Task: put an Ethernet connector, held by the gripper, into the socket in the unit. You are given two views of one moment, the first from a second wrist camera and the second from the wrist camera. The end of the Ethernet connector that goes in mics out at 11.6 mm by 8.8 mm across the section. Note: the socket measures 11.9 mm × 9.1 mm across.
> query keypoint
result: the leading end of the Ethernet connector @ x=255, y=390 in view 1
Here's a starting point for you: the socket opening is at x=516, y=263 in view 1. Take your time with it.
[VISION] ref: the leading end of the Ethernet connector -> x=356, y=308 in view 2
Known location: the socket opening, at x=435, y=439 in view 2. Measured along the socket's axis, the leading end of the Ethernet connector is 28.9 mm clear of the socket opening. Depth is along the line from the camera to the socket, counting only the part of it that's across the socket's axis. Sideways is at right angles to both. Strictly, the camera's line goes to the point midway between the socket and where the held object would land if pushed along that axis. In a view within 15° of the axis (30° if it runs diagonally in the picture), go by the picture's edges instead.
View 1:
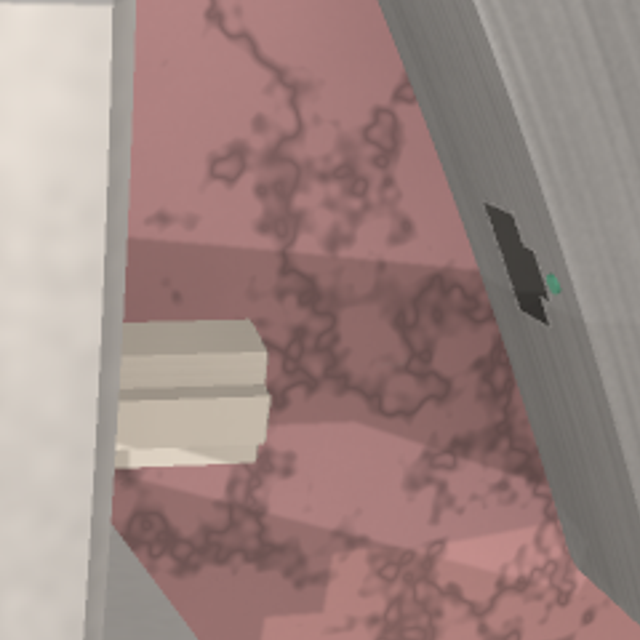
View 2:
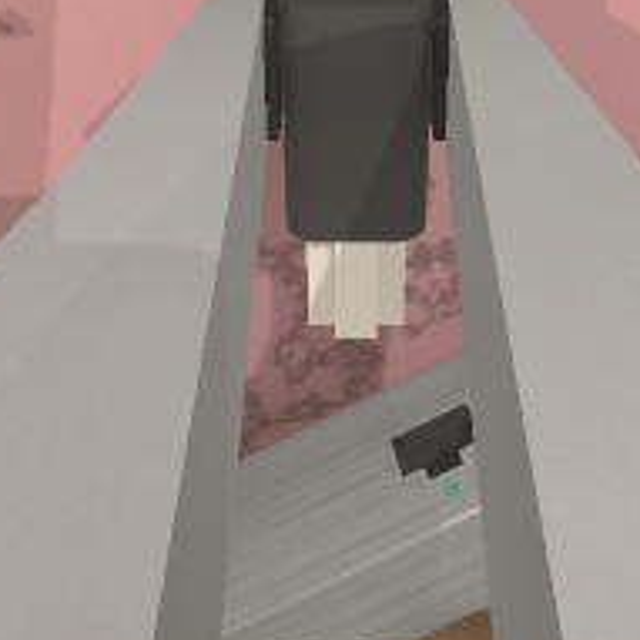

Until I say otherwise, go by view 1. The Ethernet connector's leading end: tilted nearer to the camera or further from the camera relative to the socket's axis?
Further
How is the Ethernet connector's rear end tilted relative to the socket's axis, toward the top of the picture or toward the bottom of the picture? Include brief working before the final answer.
Leading end at x=255, y=390
10 mm back along its center line: x=150, y=394
If it were straight, that would be at x=158, y=436
The difference has a component of 41.6 px toward the top of the picture
At about 10.8 px/mm, that's 41.6 / 10.8 = 3.9 mm
Its rear end leans asin(3.9 / 10) = 23° that way, so its leading end points toward the bottom of the picture
Answer: Up
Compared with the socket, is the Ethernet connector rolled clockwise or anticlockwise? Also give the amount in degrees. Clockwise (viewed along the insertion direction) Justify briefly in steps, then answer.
Across its leading end, its midline runs from x=249, y=444 to x=260, y=335
Matched to the socket, that would run from x=252, y=449 to x=257, y=330
So it's rolled about 12° clockwise
Answer: Clockwise, 12 degrees
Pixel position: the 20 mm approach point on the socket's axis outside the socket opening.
x=337, y=352
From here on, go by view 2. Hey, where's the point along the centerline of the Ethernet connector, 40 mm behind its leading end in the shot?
x=356, y=27
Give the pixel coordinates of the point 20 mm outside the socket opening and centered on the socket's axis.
x=378, y=349
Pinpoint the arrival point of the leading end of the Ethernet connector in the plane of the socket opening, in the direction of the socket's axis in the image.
x=439, y=442
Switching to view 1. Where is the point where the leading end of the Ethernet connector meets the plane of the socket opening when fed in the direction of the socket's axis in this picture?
x=519, y=261
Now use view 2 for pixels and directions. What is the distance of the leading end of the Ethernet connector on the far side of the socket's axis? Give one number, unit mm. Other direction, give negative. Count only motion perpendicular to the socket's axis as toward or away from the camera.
-0.9
